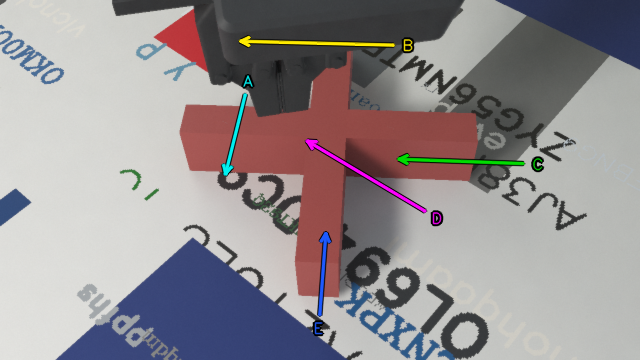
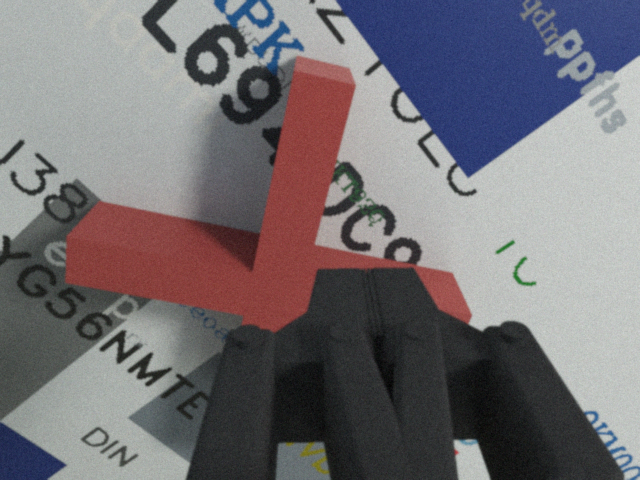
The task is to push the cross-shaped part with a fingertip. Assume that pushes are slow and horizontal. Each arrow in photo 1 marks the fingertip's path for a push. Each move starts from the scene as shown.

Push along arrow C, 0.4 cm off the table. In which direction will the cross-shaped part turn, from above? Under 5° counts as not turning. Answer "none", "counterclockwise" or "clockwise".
none

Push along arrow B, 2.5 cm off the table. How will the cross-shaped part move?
It slides, and turns counterclockwise by about 45° (seen from above).

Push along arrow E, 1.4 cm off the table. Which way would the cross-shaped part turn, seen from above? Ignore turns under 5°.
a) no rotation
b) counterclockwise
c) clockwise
a
